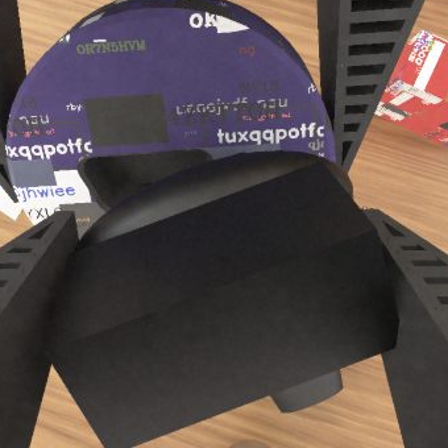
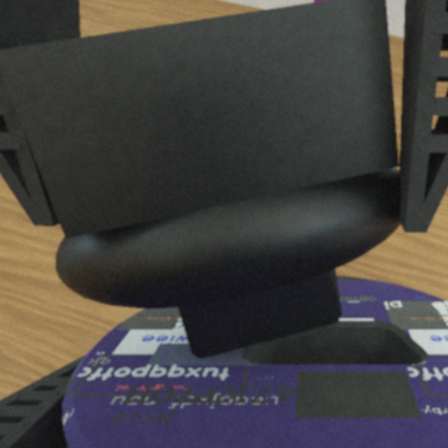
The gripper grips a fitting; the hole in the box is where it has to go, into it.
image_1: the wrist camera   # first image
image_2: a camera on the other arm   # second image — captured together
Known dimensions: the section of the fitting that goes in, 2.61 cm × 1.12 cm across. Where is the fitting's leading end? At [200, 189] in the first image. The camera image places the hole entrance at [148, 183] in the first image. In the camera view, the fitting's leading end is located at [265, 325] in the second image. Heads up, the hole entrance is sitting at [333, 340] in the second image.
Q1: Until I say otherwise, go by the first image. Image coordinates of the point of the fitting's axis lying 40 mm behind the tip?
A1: [227, 307]
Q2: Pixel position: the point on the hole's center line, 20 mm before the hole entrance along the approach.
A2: [134, 238]
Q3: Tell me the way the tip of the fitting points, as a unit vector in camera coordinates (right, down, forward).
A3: [-0.14, -0.35, 0.93]
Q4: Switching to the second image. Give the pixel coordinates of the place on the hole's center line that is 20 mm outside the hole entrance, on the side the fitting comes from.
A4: [335, 231]
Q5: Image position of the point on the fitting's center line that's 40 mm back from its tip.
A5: [213, 90]
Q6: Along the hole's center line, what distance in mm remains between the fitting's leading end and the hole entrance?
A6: 2 mm
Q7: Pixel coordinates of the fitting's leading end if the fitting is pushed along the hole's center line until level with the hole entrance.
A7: [266, 337]
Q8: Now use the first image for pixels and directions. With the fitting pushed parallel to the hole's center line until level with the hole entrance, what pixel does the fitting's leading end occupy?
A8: [200, 184]
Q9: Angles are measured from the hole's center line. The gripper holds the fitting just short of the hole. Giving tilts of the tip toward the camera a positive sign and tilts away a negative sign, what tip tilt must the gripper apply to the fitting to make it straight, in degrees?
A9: +7°
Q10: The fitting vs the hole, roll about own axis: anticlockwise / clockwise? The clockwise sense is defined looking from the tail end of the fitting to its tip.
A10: anticlockwise
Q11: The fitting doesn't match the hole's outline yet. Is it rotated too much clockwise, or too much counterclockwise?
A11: It's rotated too much counterclockwise.
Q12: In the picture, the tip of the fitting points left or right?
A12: left
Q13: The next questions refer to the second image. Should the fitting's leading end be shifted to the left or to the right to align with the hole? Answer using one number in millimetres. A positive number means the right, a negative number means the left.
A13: 12
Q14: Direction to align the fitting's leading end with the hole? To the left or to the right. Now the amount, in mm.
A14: right, 12 mm
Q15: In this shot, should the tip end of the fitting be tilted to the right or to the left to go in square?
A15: It should be tilted to the left.
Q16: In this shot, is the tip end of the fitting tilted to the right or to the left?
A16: It's tilted to the right.
